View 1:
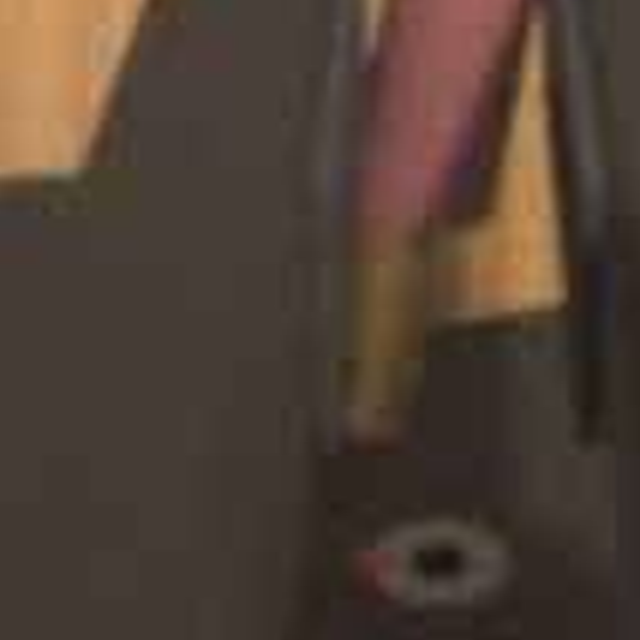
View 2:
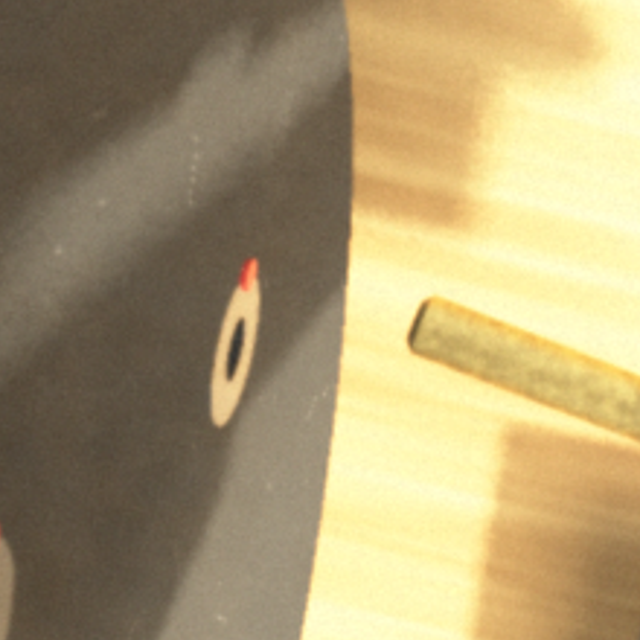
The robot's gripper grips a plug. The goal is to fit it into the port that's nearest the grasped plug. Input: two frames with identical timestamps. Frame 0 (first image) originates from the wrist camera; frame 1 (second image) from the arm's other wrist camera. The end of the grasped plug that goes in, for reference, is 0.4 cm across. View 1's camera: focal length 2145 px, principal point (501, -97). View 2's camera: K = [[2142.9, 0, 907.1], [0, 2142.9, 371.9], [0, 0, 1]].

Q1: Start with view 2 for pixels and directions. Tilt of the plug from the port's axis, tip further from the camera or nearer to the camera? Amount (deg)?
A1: nearer, 4°
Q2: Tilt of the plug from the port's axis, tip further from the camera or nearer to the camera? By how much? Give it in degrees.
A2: nearer, 4°
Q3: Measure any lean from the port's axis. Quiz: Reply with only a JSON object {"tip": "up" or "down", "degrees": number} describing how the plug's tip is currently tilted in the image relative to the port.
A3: {"tip": "up", "degrees": 10}
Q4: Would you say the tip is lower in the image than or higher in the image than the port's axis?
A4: higher
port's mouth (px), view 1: (439, 562)
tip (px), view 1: (377, 431)
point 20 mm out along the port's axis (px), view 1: (435, 307)
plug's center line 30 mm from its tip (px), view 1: (455, 28)
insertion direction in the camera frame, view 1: [0.00, 0.95, 0.32]
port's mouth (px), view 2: (234, 349)
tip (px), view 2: (414, 320)
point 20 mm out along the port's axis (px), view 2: (554, 413)
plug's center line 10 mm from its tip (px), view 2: (566, 380)
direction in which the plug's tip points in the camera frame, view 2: [-0.92, -0.37, -0.14]
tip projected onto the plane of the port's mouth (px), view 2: (243, 286)
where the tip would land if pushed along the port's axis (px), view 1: (380, 562)
